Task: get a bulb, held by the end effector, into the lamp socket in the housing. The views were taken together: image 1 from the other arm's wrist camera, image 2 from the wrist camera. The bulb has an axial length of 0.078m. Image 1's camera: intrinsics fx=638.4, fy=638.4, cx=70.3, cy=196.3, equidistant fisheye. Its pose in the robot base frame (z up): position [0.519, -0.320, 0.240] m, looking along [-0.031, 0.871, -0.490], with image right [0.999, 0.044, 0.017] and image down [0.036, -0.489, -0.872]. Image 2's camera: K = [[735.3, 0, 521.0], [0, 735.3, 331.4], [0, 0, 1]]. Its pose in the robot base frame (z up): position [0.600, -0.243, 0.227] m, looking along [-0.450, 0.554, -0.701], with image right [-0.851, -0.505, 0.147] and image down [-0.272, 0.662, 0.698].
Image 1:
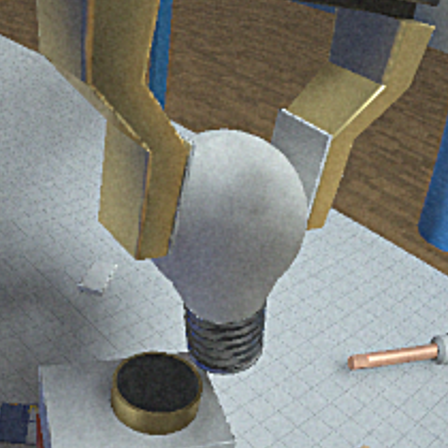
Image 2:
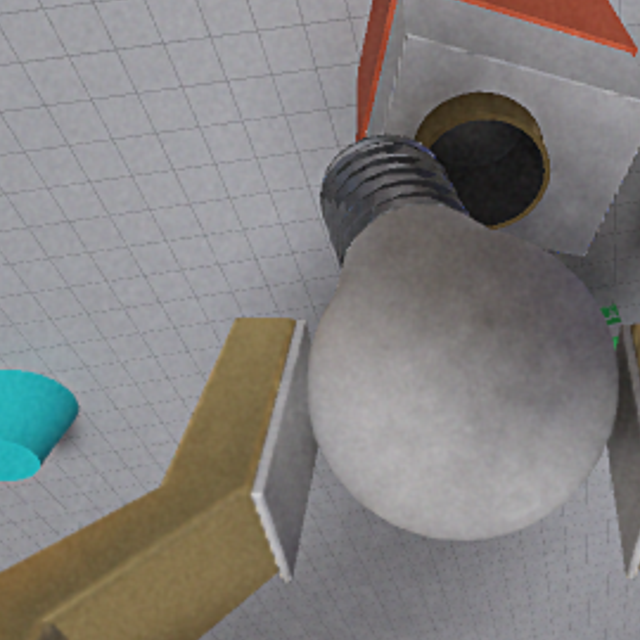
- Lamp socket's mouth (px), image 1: x=157, y=382
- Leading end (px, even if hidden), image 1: x=224, y=346
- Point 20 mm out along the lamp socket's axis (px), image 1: x=164, y=337
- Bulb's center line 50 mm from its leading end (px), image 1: x=223, y=228
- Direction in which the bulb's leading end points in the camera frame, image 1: [0.17, 0.80, 0.57]
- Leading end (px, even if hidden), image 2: x=383, y=189
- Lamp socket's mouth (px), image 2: x=483, y=176
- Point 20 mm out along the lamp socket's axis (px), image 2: x=494, y=230
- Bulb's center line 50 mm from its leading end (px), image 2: x=455, y=359
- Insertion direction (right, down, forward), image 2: [-0.15, -0.70, 0.70]
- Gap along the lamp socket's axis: 11 mm
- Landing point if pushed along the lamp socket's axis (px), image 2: x=382, y=159
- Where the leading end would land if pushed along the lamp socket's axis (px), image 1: x=219, y=371

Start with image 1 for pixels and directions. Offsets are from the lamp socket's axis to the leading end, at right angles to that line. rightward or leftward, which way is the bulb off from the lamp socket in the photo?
rightward

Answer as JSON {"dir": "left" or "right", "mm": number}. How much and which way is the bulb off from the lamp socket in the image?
{"dir": "right", "mm": 20}

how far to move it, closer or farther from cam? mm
closer, 10 mm

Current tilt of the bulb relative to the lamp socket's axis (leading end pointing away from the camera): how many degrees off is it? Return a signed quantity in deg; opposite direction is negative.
9

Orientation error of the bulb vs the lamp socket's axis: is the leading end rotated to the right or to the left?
Right

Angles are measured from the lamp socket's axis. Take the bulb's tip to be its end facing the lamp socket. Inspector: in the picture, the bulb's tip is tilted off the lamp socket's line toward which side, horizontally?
Right

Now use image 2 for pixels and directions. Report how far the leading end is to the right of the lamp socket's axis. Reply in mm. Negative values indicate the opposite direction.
-21
